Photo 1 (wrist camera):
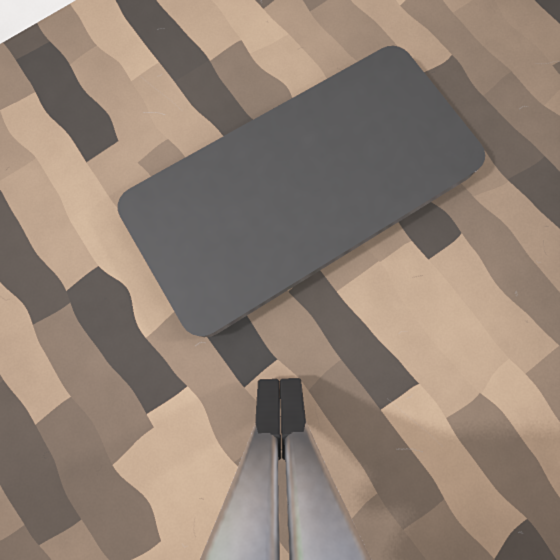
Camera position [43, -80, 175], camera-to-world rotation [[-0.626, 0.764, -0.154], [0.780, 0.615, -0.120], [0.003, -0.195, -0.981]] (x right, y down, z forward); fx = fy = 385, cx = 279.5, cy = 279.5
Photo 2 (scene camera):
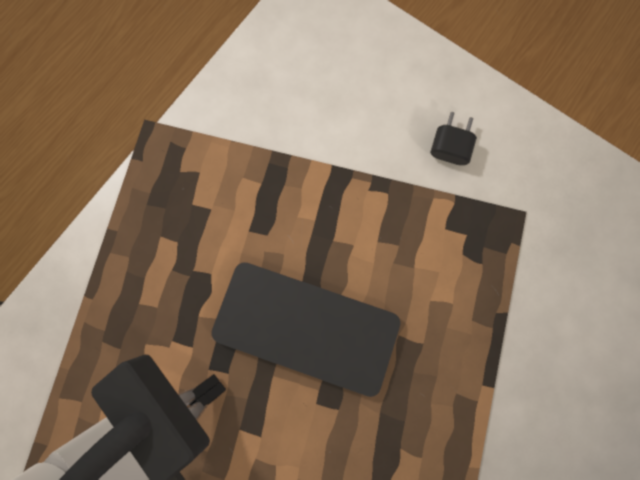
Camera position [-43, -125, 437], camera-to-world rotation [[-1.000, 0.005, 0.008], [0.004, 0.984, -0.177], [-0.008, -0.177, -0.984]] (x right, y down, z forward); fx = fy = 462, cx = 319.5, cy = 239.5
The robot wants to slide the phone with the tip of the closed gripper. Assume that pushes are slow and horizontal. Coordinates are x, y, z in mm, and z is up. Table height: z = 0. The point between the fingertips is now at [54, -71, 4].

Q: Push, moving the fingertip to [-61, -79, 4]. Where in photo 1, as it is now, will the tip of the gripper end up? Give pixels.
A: [417, 182]

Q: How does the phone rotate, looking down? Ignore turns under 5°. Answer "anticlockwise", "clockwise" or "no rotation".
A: anticlockwise

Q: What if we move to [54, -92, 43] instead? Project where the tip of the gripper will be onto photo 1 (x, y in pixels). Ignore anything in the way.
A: [230, 358]

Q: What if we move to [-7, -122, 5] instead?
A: [276, 212]

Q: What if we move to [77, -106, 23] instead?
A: [171, 383]

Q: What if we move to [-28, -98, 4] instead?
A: [343, 210]
